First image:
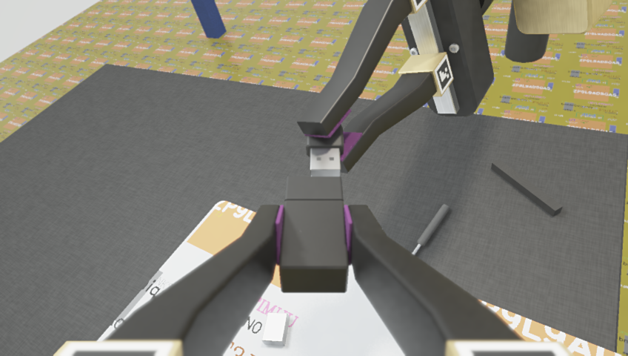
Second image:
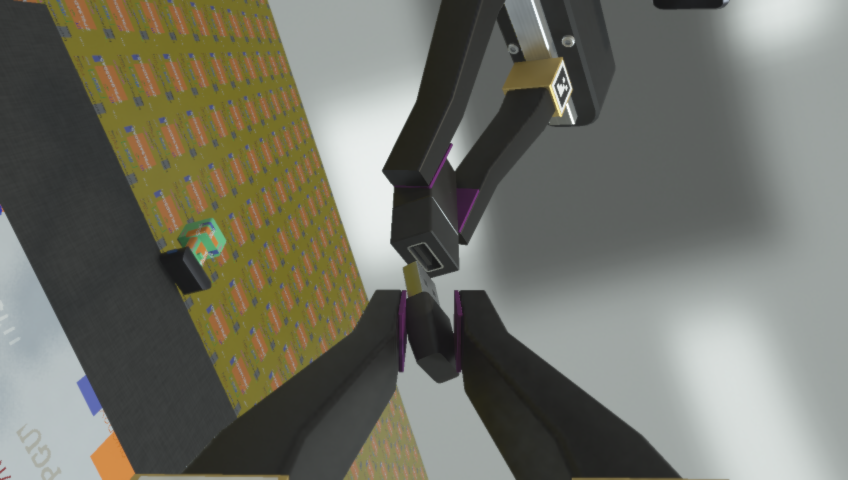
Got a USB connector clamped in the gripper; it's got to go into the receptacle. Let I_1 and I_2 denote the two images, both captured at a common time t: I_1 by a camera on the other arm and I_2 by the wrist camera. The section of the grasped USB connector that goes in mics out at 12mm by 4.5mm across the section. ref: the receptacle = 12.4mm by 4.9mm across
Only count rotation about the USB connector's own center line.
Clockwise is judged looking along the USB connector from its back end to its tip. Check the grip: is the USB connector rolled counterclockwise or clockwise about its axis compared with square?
Counterclockwise
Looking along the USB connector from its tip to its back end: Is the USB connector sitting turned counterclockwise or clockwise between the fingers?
Clockwise
